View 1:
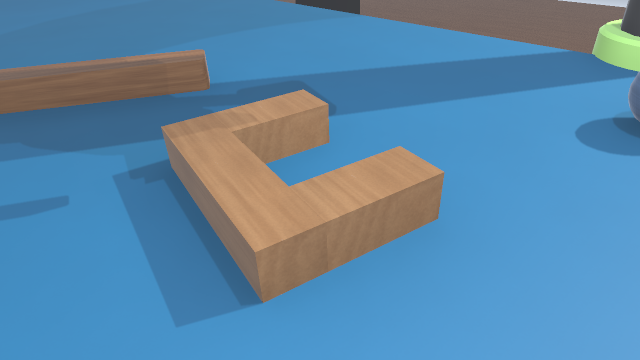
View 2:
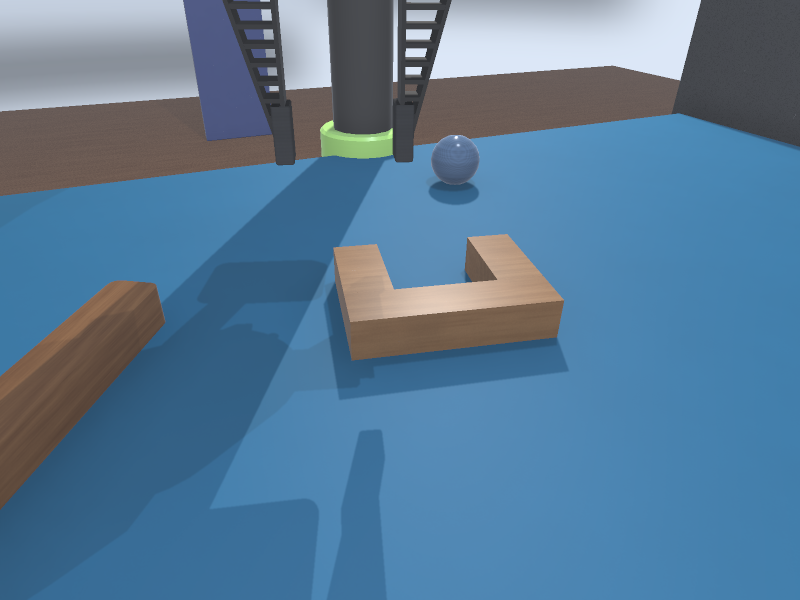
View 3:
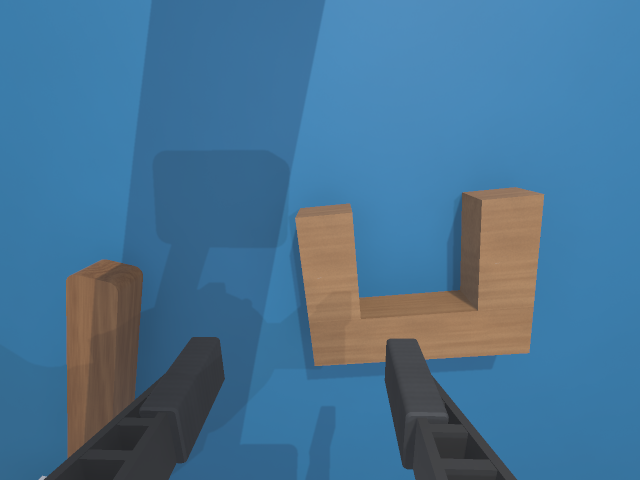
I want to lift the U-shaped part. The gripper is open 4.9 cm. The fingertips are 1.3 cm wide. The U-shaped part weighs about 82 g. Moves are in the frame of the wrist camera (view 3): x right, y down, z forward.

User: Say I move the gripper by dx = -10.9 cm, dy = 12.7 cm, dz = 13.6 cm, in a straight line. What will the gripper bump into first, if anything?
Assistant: The hammer
